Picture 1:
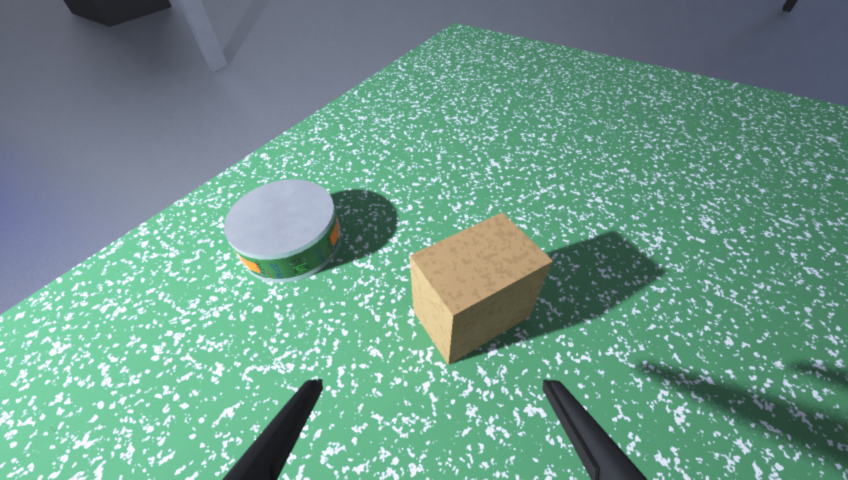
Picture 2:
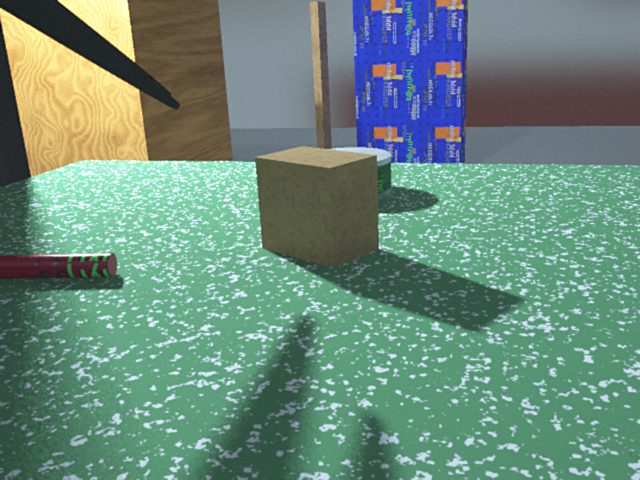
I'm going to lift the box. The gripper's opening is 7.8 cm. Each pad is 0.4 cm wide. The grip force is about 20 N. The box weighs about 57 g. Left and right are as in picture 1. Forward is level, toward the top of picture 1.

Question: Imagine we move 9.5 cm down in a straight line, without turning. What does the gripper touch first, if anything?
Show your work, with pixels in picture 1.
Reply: Path of the gripper's tip: (432, 384) to (431, 444)
Height above the table: 10.9 cm to 1.4 cm
Nothing is in the way.
Answer: Nothing
